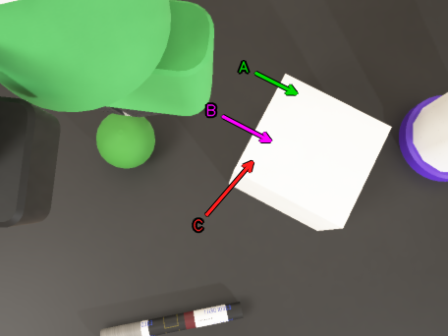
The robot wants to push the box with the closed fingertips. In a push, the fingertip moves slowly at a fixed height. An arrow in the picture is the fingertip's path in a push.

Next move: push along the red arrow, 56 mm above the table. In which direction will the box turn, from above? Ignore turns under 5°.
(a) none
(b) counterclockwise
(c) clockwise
c
